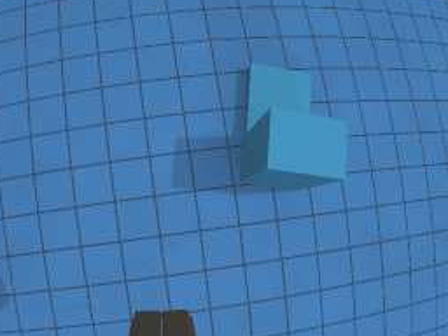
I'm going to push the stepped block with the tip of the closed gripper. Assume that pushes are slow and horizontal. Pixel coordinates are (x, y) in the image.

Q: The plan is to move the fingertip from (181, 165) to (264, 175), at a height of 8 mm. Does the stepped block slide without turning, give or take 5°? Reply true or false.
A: false
